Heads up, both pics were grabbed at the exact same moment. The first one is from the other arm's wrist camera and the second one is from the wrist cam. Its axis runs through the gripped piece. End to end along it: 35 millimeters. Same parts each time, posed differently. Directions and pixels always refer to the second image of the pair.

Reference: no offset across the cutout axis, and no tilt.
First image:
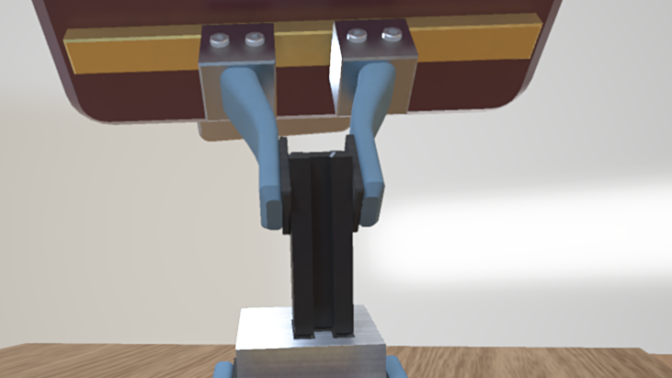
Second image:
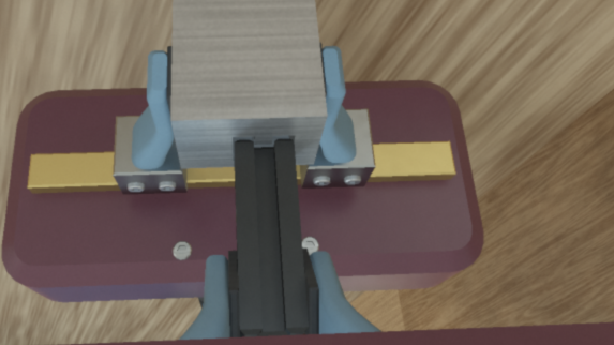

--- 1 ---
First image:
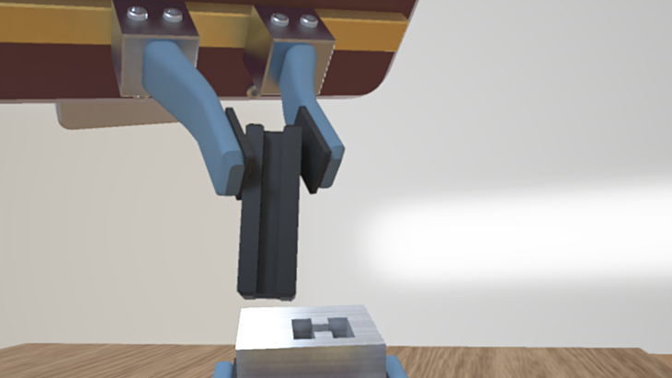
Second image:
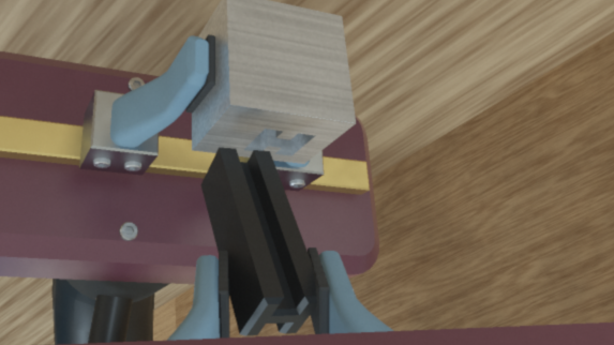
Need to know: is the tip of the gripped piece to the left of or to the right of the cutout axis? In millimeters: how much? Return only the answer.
Left, 9.7 mm
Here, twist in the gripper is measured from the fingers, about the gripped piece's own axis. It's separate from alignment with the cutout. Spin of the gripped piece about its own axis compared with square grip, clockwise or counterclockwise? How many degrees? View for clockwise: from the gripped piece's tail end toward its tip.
Clockwise, 22°
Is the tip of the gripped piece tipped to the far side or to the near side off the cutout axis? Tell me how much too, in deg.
Far side, 18°
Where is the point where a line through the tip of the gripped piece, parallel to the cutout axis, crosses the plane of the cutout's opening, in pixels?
(233, 136)

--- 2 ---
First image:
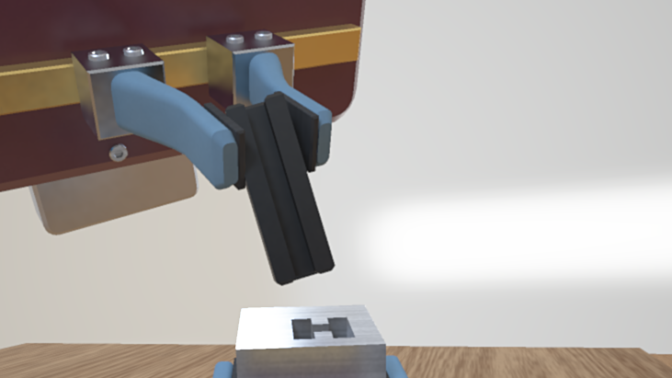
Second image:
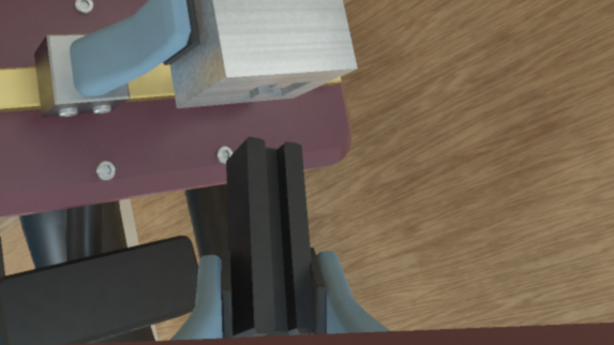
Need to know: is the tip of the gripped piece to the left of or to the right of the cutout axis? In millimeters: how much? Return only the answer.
Left, 3.8 mm
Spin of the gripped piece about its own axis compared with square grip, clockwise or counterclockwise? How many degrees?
Clockwise, 21°
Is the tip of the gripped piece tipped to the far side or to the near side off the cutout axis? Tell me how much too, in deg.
Far side, 18°
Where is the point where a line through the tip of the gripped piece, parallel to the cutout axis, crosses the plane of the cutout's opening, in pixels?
(252, 94)

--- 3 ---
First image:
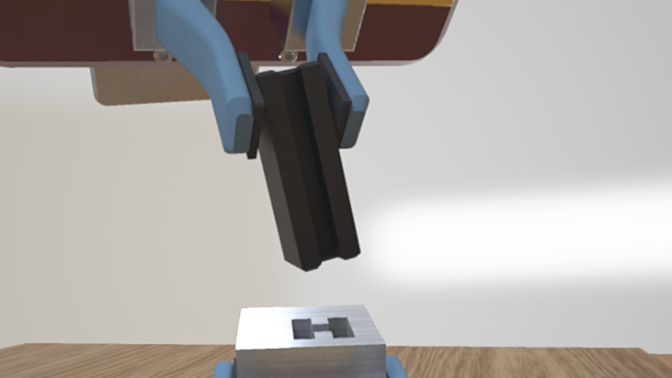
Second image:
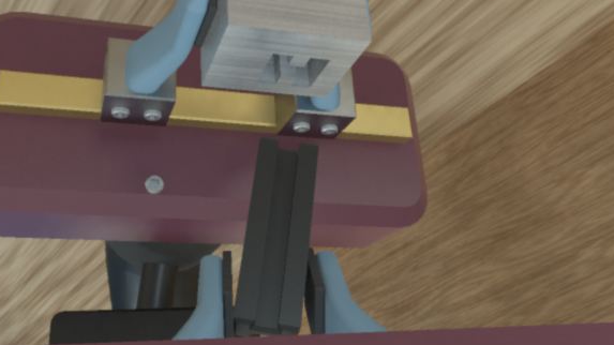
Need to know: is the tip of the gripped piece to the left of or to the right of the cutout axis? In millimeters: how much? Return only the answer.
Left, 2.1 mm
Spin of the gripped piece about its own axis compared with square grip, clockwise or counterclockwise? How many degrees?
0°
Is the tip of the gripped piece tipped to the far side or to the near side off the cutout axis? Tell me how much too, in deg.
Far side, 5°
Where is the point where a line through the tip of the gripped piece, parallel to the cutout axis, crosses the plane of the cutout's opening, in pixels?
(282, 84)

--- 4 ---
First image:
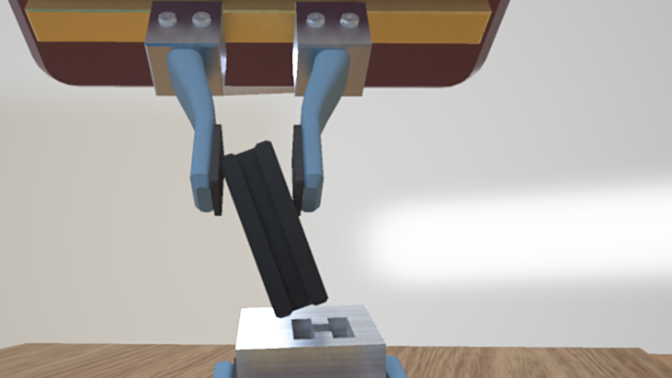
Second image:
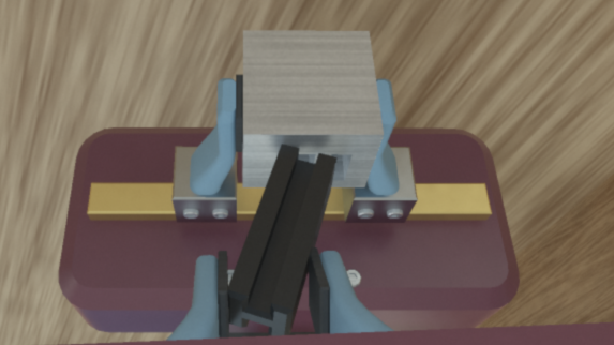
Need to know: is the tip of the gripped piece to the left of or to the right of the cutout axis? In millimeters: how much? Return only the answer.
Left, 2.7 mm
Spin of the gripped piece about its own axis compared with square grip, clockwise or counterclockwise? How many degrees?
Clockwise, 1°
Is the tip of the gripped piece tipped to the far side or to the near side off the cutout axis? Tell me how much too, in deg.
Far side, 13°
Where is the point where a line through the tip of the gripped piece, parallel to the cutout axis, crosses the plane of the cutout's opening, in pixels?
(306, 154)
